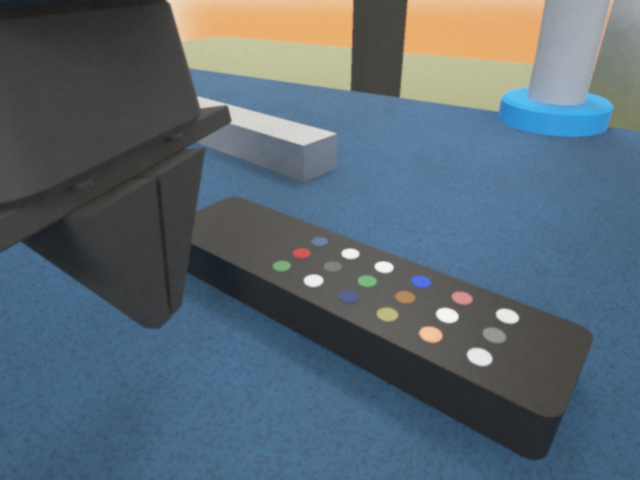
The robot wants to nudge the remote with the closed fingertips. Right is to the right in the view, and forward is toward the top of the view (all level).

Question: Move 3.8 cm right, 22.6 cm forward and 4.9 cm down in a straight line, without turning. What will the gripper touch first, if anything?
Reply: The remote
